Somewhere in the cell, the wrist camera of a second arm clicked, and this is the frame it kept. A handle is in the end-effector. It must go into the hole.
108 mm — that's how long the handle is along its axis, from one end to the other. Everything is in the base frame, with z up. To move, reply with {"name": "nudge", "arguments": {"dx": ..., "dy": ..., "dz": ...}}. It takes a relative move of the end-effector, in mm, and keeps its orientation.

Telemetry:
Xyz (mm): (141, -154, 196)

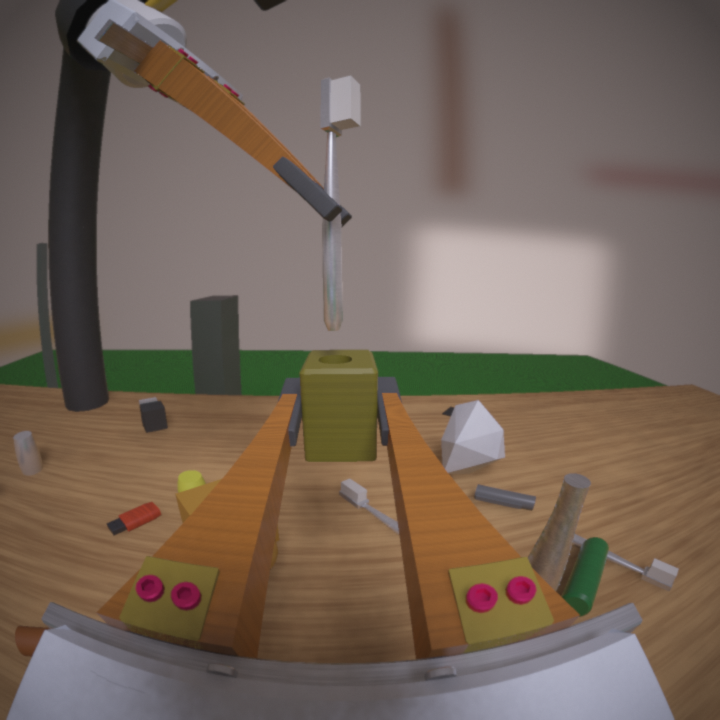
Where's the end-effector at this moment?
(141, -154, 196)
